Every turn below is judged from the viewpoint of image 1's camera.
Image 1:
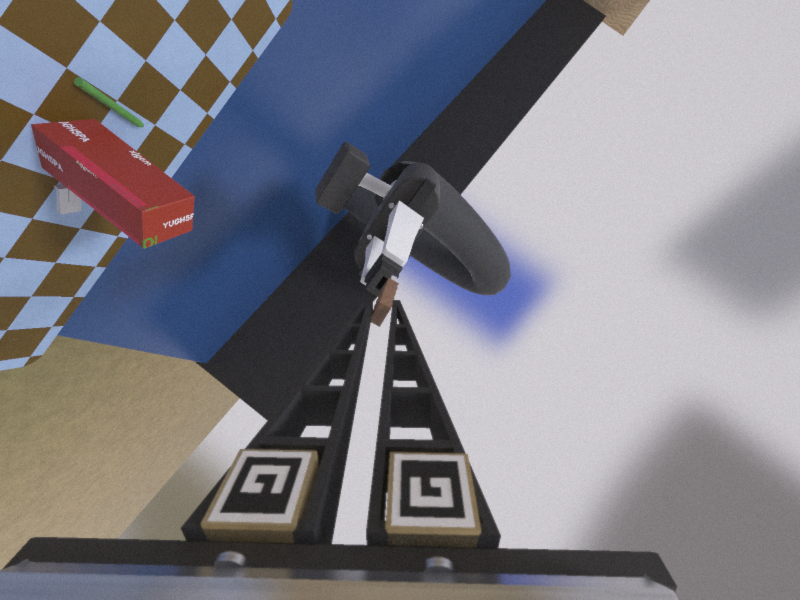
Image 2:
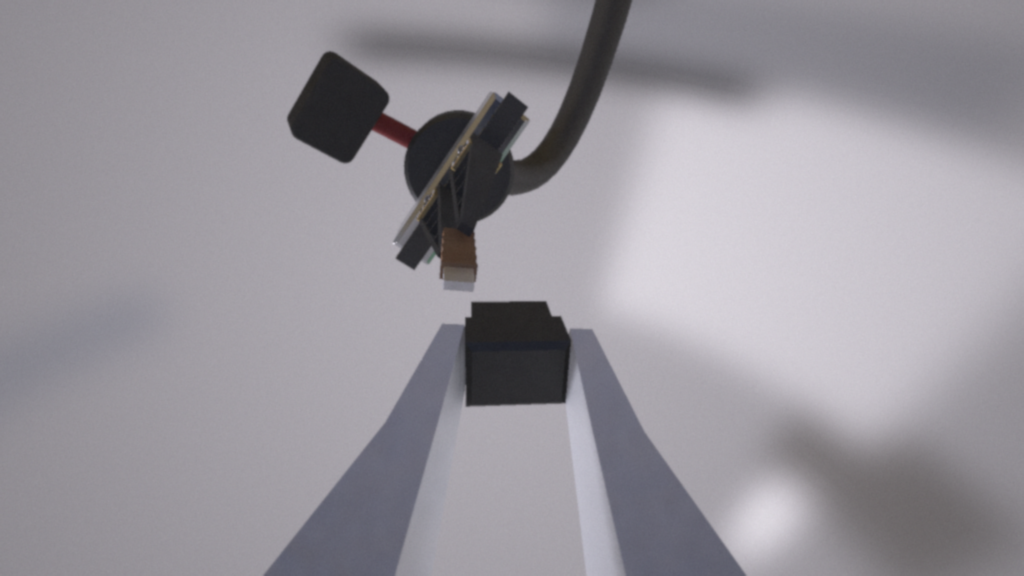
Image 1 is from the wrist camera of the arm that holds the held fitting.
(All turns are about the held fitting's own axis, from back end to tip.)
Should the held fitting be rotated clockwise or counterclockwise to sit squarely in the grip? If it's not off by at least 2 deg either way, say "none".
Counterclockwise
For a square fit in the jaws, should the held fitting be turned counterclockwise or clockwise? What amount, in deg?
Counterclockwise, 29 deg
